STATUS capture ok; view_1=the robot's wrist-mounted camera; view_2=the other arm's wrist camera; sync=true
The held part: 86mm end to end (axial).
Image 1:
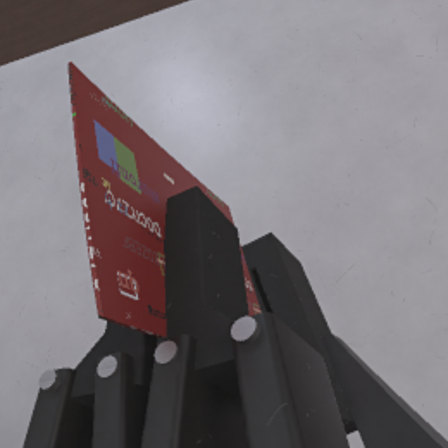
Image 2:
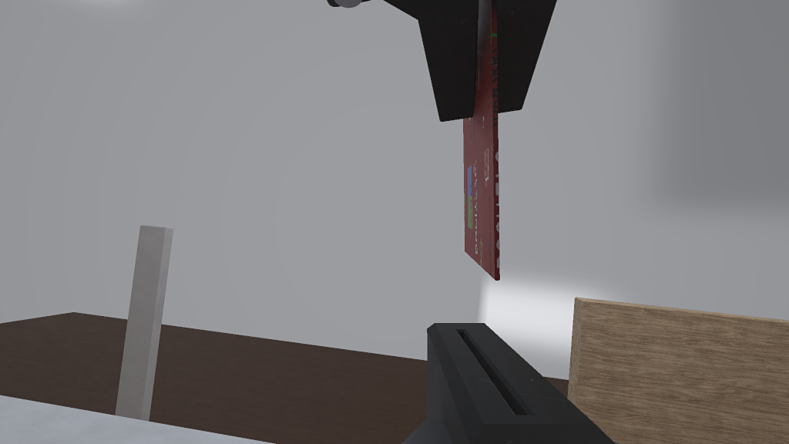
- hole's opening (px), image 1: (280, 341)
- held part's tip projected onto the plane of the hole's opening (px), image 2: (478, 340)

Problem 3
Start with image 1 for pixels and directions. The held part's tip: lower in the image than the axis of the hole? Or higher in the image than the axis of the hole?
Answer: higher

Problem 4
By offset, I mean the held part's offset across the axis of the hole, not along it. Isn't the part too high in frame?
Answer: Yes
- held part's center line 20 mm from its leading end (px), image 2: (476, 177)

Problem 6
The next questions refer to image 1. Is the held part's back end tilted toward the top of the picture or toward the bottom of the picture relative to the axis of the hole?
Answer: down

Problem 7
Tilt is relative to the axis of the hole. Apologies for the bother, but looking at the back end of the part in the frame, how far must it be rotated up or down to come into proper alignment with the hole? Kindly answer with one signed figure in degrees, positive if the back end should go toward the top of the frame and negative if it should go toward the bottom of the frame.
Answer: +4°
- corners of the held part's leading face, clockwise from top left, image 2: (465, 252), (468, 252), (498, 279), (493, 279)
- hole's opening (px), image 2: (481, 357)
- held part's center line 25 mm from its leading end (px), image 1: (217, 263)

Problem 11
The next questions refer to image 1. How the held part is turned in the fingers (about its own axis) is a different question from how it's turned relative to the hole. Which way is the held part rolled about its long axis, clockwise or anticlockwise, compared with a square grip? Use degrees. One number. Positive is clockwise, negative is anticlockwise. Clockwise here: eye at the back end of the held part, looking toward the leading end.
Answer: -3
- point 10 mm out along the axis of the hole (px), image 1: (269, 335)
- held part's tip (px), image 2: (477, 262)

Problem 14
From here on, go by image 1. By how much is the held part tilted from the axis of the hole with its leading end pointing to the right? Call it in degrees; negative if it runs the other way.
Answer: 0
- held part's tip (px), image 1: (250, 283)

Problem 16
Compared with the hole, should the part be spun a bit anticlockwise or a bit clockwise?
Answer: anticlockwise

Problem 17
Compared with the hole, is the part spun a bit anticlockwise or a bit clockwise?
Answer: clockwise
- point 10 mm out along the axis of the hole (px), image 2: (481, 307)
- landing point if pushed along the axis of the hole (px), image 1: (271, 298)
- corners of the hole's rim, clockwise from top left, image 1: (251, 272), (255, 270), (312, 415), (307, 417)

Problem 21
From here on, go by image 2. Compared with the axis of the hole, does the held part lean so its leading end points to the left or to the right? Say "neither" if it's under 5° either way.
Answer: neither

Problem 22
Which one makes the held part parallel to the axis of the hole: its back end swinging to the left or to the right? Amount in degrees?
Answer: 0°
